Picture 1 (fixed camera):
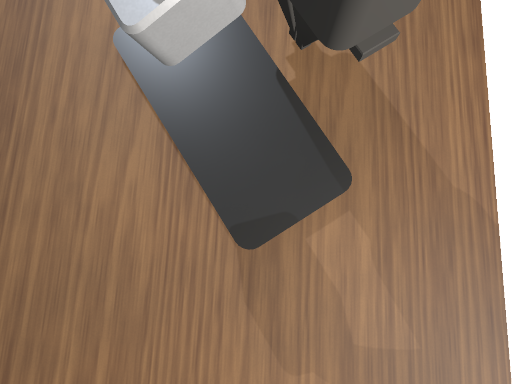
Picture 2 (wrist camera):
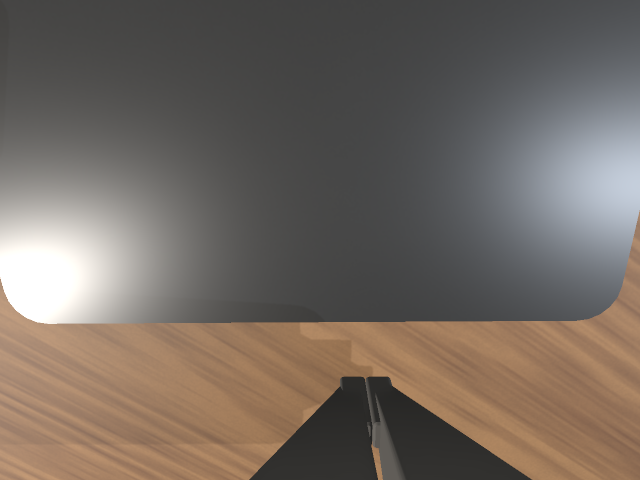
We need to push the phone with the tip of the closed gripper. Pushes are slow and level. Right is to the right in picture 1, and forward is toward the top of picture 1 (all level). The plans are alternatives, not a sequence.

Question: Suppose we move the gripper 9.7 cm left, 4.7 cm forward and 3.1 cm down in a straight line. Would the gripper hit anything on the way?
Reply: Yes.

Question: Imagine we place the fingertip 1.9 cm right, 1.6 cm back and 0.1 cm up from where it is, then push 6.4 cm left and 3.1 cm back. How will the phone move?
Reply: It slides along with almost no turn.

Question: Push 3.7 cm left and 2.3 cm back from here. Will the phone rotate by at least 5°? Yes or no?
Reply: Yes

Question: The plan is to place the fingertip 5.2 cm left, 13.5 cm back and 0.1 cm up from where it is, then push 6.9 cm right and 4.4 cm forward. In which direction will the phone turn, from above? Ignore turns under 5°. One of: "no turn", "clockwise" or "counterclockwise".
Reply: counterclockwise

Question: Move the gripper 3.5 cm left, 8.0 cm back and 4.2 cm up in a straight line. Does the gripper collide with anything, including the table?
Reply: No

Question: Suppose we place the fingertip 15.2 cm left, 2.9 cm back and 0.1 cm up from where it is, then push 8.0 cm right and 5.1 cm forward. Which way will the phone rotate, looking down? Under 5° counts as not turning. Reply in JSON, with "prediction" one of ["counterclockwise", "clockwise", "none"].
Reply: {"prediction": "clockwise"}

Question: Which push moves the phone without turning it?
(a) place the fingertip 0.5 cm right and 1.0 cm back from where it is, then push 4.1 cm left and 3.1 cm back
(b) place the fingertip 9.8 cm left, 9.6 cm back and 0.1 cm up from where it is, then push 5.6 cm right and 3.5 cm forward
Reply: (a)

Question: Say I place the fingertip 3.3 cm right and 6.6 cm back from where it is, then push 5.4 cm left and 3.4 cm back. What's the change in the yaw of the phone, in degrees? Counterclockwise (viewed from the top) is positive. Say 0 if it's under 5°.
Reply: -28

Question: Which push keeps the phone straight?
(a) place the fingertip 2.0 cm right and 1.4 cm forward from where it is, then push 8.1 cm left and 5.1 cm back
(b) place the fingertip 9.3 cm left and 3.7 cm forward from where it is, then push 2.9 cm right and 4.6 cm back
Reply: (b)

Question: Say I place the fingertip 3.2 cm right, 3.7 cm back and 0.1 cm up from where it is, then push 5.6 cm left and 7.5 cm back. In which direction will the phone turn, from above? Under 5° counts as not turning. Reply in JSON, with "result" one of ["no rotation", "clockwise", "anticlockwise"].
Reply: {"result": "clockwise"}

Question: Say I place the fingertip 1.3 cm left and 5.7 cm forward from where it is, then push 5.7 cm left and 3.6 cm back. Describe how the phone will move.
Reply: It slides, and turns counterclockwise by about 15° (seen from above).

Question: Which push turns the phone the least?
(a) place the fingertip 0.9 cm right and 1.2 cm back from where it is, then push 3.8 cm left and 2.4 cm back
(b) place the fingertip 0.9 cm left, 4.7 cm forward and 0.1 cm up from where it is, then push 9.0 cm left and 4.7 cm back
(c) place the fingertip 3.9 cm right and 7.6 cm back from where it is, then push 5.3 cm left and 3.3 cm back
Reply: (a)

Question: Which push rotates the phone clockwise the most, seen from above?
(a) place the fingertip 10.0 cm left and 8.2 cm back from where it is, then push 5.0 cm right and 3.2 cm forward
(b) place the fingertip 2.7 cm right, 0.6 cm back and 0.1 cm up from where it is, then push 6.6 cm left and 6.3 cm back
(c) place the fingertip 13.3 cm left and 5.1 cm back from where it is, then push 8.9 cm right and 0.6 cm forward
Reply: (b)
